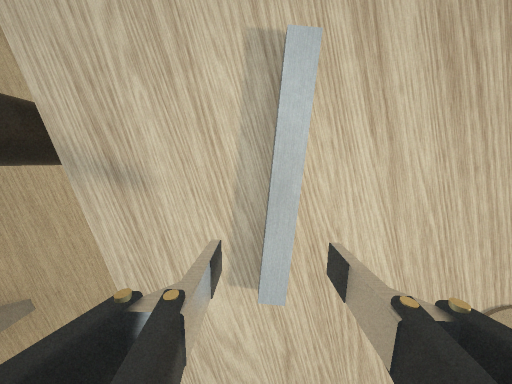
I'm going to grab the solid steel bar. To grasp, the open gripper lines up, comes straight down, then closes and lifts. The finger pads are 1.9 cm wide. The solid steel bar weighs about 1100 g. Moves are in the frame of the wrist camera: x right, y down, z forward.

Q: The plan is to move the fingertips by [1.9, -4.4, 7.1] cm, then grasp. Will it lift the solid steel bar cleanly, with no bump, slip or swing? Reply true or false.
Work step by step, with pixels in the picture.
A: Open fingertips: [254, 185] and [317, 186]
Their height above the table: 0.9 cm
Way in: clear.
The fingers overlap it by 1.1 cm from their tips.
Width at the pads: 2.8 cm
Once gripped, the pads press on it head-on.
Weight: about 1100 g
Center of mass: [284, 181], 0.4 cm horizontally from the middle of where it's gripped
The pads can hold that.
Answer: true
